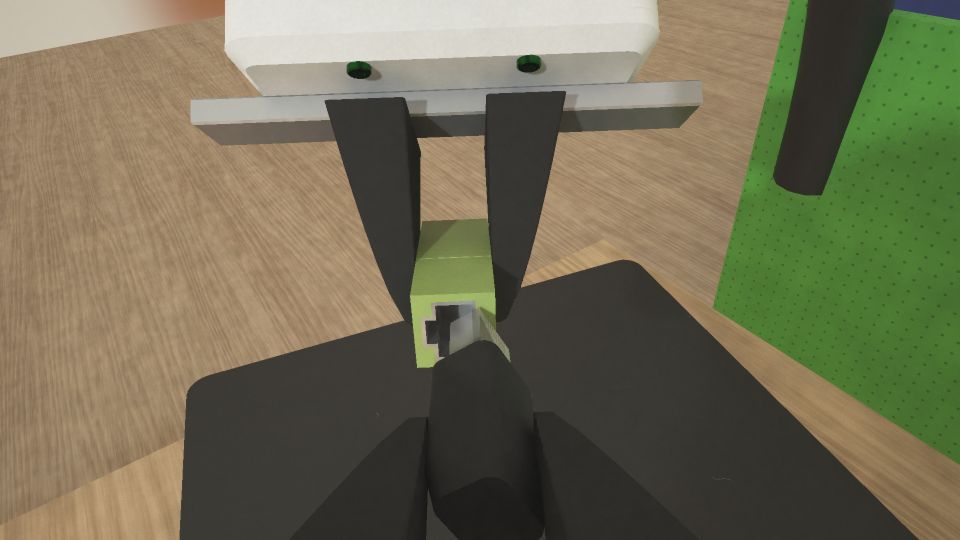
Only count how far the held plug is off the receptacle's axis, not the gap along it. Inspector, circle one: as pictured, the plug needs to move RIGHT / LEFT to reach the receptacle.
Left

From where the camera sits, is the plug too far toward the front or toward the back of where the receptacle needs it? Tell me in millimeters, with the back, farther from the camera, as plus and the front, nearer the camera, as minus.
+0.8 mm

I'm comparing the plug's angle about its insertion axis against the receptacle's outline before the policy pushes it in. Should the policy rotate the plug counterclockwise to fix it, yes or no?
No.
